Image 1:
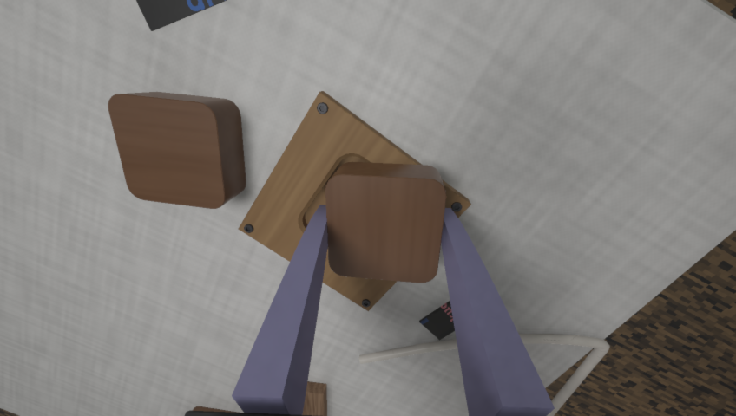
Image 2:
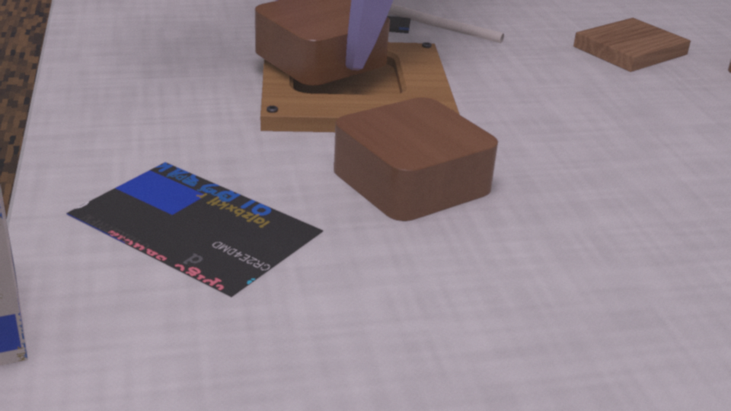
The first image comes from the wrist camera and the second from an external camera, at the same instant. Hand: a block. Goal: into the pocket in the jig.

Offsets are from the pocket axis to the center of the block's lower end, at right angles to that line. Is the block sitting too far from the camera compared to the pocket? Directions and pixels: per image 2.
Yes
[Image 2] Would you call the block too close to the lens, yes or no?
No
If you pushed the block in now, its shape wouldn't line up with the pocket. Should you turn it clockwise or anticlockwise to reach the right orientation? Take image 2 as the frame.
Turn it clockwise.
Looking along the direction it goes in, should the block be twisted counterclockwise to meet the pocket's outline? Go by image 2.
No.
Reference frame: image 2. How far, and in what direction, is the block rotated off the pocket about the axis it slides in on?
35 degrees counterclockwise
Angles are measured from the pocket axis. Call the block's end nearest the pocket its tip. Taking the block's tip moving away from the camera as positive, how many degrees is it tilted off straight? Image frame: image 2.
2°
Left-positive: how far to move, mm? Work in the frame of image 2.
-14 mm
